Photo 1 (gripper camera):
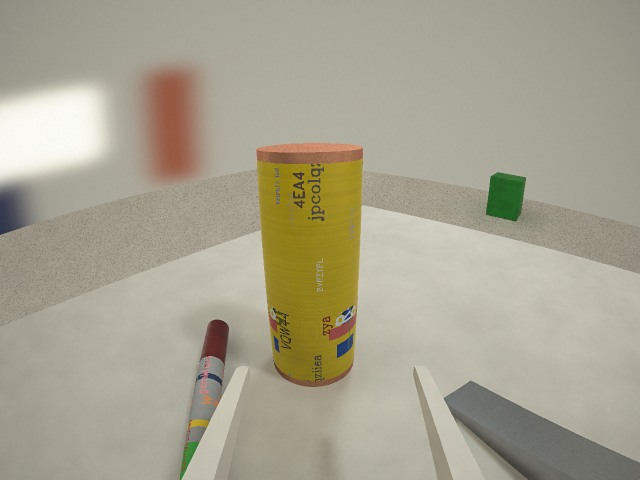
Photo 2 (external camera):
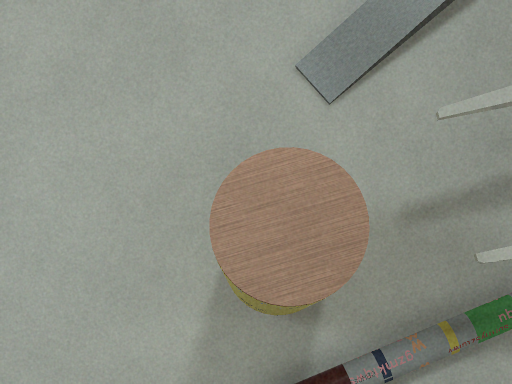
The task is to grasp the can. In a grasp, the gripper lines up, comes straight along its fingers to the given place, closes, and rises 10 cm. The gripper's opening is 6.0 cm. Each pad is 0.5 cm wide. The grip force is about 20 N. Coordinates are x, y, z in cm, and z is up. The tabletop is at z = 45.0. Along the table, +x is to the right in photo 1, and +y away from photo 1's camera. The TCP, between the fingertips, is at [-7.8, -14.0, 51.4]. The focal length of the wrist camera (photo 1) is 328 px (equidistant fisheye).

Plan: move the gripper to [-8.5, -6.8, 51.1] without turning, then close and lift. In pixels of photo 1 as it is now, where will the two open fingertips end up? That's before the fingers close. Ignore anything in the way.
[260, 282] and [368, 282]

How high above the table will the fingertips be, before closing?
6.1 cm

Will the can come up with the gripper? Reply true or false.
true

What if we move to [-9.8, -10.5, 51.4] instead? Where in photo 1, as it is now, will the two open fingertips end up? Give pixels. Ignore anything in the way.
[221, 315] and [351, 318]

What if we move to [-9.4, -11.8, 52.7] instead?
[218, 305] and [366, 307]

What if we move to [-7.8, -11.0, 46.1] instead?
[272, 401] and [385, 401]

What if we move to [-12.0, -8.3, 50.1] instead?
[197, 310] and [304, 314]
